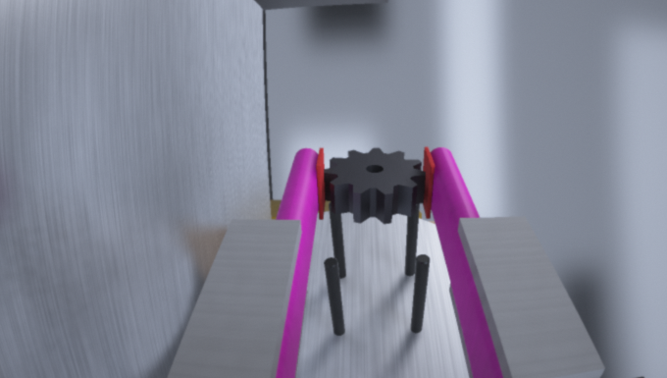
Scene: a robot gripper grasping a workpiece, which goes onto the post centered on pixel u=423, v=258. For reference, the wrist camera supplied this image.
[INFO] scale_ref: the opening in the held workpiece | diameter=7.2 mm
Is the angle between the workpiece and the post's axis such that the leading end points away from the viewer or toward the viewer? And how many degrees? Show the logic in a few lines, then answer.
If it were straight, the workpiece would be seen about 52° from end-on
It's seen about 60° from end-on
Its tail end leans 60 - 52 = 8° away from the viewer, so its leading end points toward the viewer
=> 8° toward
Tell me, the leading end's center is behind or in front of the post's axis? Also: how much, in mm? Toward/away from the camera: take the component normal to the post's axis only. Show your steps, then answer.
Leading end at [374, 196], post at [423, 258]
Gap along the axis ≈ 42.0 mm
Pushed straight on, it lands at [375, 265]
Its miss has a component of 8.9 px toward the viewer
Scale that way ≈ 1.5 px/mm
Offset = 8.9 / 1.5 = 5.9 mm
=> 5.9 mm in front
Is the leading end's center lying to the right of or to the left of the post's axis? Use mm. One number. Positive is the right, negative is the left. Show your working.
Leading end at [374, 196], post at [423, 258]
Gap along the axis ≈ 42.0 mm
Pushed straight on, it lands at [375, 265]
Its miss has a component of 47.2 px to the left
Scale that way ≈ 2.07 px/mm
Offset = 47.2 / 2.07 = 22.8 mm
=> -22.8
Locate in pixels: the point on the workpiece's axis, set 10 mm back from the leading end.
[374, 175]
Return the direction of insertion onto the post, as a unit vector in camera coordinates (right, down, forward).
[0.05, 0.83, 0.56]
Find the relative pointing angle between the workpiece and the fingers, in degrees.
90
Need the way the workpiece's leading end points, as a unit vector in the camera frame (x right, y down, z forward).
[0.01, 0.89, 0.45]
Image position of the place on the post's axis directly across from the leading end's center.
[428, 189]
